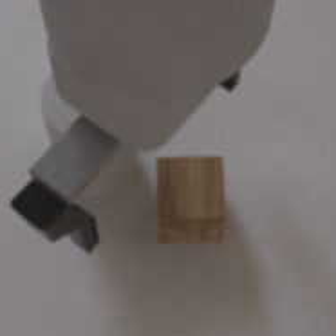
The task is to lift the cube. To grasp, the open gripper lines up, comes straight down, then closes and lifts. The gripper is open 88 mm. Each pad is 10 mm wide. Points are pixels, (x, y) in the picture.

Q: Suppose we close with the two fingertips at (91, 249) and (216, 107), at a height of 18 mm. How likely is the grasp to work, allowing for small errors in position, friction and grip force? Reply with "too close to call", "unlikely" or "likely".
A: unlikely
